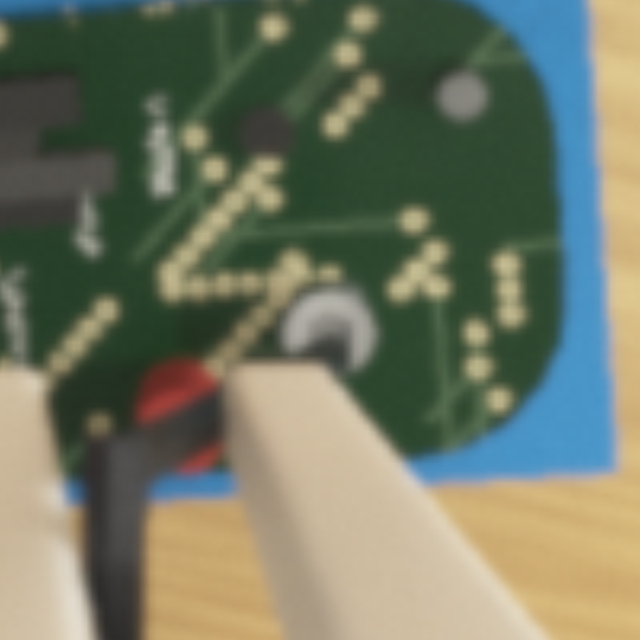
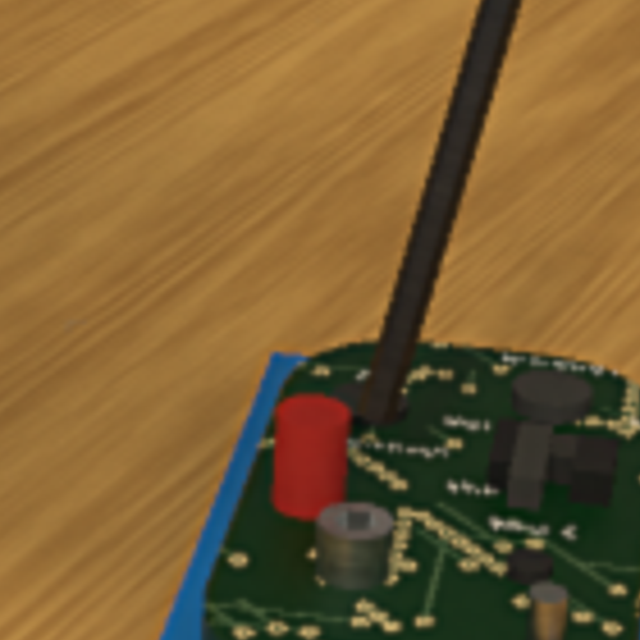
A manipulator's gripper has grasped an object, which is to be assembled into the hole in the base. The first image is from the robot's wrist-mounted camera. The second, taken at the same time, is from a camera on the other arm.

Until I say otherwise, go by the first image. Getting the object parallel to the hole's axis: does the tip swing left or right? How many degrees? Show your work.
Tip at [331, 355]
50 mm back along its center line: [219, 414]
If it were straight, that would be at [377, 592]
The difference has a component of 164.6 px left
At about 18.92 px/mm, that's 164.6 / 18.92 = 8.7 mm
Its rear end leans asin(8.7 / 50) = 10° that way, so its tip points right
Answer: Left, 10°
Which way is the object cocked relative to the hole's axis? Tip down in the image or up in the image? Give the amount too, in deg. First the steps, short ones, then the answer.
Tip at [331, 355]
50 mm back along its center line: [219, 414]
If it were straight, that would be at [377, 592]
The difference has a component of 160.0 px up in the image
At about 17.65 px/mm, that's 160.0 / 17.65 = 9.1 mm
Its rear end leans asin(9.1 / 50) = 10° that way, so its tip points down in the image
Answer: Down, 10°
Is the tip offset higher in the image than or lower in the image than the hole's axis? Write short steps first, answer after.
Tip at [331, 355], hole at [329, 334]
Gap along the axis ≈ 9.8 mm
Pushed straight in, it lands at [325, 320]
Its miss has a component of 13.1 px up in the image
Scale that way ≈ 13.17 px/mm
Offset = 13.1 / 13.17 = 1.0 mm
Answer: Higher
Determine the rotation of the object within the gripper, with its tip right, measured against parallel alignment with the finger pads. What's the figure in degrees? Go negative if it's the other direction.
16
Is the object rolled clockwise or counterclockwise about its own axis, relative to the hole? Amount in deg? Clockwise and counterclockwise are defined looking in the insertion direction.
Can't tell exactly from this view: probably between 21° clockwise and 13° counterclockwise. I'd look again from closer, or from another side.
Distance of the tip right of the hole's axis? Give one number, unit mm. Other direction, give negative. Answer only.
-0.3
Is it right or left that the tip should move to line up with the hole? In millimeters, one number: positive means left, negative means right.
-0.3
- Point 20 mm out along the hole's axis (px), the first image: [343, 408]
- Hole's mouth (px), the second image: [356, 520]
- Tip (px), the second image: [375, 417]
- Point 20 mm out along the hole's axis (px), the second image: [369, 303]
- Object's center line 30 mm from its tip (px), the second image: [479, 72]
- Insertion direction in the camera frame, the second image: [-0.08, 0.86, 0.50]
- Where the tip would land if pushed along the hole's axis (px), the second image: [368, 520]
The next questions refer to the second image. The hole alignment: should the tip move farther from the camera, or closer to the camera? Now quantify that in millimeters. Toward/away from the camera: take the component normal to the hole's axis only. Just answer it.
Closer, 0.1 mm
